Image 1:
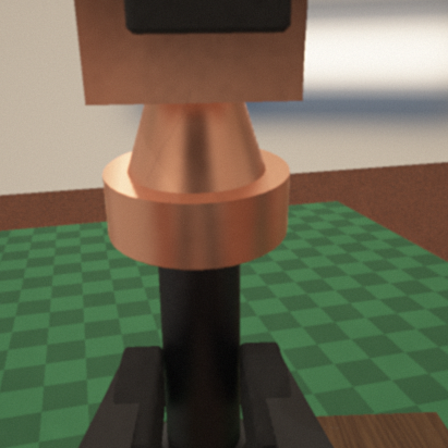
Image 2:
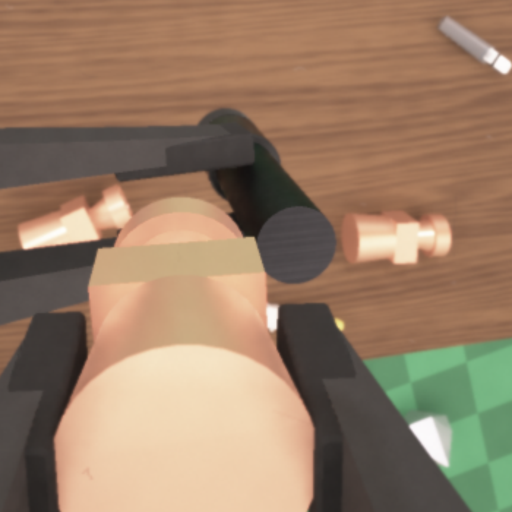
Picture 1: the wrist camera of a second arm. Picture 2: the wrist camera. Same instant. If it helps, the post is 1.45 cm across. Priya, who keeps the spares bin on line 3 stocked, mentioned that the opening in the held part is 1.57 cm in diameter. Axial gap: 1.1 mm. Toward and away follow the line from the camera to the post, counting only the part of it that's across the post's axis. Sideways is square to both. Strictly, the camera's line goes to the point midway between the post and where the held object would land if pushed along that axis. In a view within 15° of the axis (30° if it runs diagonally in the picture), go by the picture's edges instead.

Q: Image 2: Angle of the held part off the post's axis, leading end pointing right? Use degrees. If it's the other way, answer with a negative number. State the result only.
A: +4
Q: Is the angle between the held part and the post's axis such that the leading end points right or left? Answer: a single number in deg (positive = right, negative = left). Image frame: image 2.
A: +4
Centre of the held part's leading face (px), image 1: [198, 227]
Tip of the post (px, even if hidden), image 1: [197, 190]
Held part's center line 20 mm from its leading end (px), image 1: [193, 73]
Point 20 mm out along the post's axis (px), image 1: [193, 67]
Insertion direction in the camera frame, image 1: [0.01, 0.94, 0.33]
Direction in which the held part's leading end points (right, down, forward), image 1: [0.01, 0.91, 0.40]
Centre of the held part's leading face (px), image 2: [180, 260]
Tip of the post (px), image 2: [296, 245]
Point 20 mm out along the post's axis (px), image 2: [329, 294]
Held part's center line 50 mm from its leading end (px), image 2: [185, 447]
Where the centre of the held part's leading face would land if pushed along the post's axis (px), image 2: [179, 258]
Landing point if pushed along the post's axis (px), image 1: [198, 235]
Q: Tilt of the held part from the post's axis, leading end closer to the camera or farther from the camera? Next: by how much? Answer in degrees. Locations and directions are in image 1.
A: Farther, 5 deg
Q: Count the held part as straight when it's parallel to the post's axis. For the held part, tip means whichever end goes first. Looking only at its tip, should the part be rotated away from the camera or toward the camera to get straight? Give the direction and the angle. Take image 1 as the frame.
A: Toward the camera, 5°
